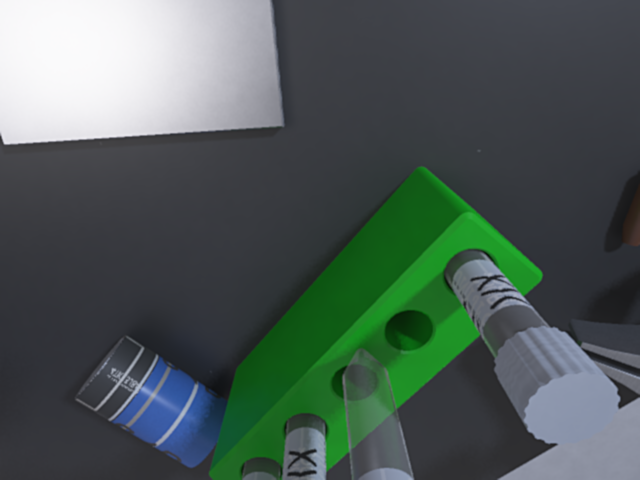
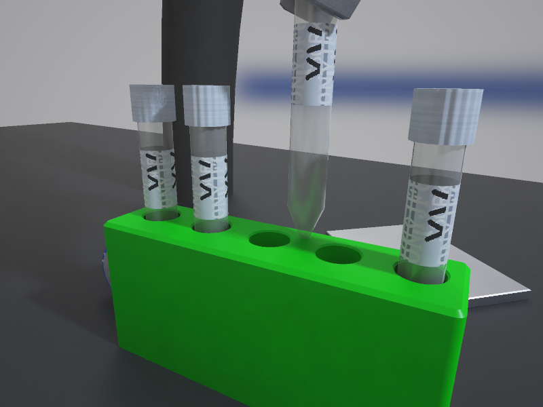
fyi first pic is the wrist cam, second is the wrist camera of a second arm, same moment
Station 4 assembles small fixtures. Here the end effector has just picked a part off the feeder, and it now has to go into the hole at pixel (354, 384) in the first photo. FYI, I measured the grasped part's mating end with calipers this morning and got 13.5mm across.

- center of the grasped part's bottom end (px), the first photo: (361, 352)
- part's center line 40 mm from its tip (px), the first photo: (379, 459)
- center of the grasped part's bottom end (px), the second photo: (304, 237)
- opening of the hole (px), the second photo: (269, 238)
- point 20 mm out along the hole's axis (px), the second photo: (270, 185)
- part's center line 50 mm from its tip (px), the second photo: (311, 98)
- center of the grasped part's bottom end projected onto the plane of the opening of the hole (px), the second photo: (304, 237)
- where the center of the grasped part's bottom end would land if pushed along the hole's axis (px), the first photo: (361, 352)
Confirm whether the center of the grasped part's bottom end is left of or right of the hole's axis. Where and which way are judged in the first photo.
right
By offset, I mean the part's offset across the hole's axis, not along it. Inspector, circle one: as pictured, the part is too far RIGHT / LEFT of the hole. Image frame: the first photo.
Right
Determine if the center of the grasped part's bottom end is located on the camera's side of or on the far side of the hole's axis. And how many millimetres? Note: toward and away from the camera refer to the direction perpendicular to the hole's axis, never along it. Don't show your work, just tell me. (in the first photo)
camera's side, 12 mm
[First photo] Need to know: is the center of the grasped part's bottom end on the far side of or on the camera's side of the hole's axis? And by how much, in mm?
camera's side, 12 mm
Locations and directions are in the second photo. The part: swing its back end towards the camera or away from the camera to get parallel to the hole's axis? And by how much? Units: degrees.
0°
